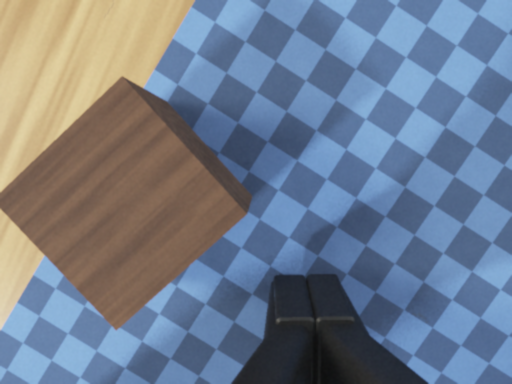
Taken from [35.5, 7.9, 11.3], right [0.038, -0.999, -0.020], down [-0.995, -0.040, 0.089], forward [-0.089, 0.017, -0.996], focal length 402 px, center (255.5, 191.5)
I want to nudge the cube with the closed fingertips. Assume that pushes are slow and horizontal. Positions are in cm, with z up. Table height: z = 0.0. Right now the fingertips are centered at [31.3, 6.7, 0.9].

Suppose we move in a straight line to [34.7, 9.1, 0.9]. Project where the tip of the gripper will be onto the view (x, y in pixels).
[219, 185]

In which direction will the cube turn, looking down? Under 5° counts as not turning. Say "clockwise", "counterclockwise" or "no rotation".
counterclockwise
